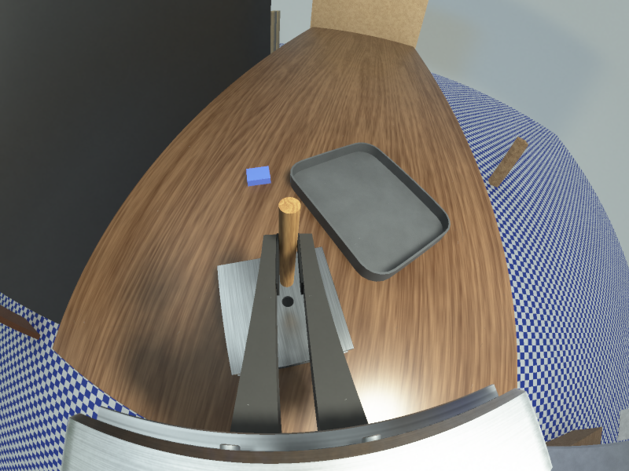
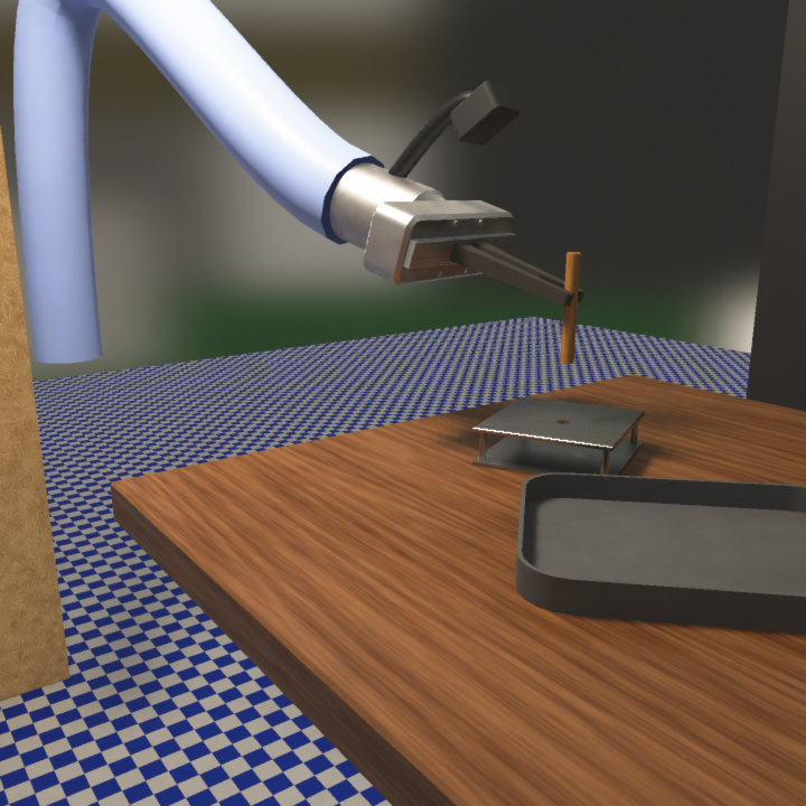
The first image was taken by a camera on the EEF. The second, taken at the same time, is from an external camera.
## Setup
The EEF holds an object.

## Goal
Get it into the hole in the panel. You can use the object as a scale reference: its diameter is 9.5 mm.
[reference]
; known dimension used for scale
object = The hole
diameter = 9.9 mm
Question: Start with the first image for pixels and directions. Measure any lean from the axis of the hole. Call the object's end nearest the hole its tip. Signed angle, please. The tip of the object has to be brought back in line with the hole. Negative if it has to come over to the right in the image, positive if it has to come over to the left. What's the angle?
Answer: -2°
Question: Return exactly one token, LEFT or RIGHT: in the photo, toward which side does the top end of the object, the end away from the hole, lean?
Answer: RIGHT
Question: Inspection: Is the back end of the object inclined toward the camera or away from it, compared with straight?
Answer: The back end is inclined 2° away from the camera.
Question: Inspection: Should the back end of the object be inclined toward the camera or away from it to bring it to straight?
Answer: The back end should be inclined 2° toward the camera.
